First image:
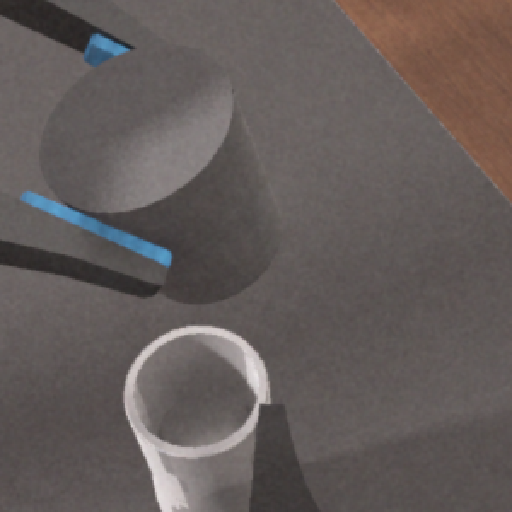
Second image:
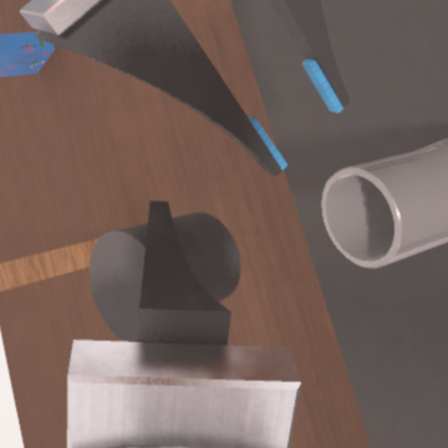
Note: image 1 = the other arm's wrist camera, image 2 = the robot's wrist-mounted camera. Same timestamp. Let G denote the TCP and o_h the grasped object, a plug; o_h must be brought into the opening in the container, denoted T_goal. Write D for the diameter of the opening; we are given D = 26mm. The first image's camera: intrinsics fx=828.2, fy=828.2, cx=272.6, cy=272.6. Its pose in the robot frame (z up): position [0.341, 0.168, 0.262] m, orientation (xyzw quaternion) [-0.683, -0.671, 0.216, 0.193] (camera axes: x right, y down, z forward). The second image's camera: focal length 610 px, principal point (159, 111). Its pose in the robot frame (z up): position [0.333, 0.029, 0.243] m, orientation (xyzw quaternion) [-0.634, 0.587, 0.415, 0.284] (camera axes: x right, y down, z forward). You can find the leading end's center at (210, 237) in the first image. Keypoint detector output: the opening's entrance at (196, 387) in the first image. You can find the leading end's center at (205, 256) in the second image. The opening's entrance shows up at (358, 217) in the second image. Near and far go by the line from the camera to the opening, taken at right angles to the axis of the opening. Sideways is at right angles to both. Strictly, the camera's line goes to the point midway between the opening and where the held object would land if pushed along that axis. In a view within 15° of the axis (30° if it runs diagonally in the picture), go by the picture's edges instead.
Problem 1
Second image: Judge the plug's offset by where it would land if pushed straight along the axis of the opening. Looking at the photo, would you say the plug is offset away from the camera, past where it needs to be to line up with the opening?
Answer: Yes
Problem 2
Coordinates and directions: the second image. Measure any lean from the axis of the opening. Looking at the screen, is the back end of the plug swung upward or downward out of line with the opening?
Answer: downward
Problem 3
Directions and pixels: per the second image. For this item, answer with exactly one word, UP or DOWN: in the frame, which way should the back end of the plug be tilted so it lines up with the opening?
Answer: UP
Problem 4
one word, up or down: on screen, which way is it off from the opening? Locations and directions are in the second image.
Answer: up
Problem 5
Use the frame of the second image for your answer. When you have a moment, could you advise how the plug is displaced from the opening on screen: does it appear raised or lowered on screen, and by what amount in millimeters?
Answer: Raised, 2.0 mm
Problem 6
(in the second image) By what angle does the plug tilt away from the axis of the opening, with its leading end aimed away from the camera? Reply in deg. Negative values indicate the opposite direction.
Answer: 14
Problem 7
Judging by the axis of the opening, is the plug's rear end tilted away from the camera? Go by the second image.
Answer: No
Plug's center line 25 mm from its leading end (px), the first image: (145, 141)
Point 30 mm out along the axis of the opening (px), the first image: (176, 313)
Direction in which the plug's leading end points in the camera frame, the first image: [0.28, 0.47, 0.83]
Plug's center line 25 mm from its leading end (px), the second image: (136, 283)
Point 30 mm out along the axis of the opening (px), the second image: (280, 241)
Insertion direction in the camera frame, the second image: [0.86, -0.13, 0.49]
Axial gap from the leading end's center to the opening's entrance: 49.4 mm
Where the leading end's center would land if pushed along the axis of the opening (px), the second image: (338, 216)
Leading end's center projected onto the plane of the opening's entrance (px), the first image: (233, 377)
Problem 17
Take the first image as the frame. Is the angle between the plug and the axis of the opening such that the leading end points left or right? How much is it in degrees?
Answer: Right, 15°
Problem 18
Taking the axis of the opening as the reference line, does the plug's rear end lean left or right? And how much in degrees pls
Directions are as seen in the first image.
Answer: Left, 15°
